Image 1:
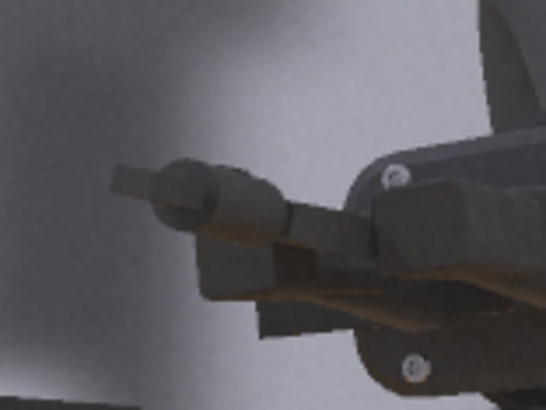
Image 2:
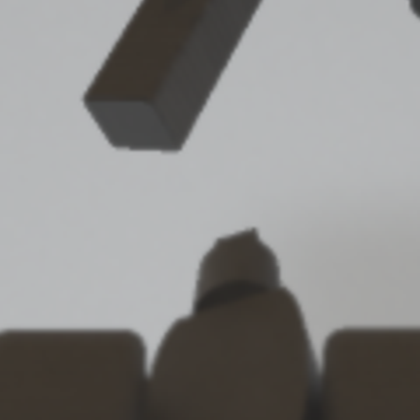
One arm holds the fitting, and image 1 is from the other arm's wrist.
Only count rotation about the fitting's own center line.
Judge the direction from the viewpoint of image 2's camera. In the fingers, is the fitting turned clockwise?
No
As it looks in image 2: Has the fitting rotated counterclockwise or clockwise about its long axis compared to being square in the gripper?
Counterclockwise
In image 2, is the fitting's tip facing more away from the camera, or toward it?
Away
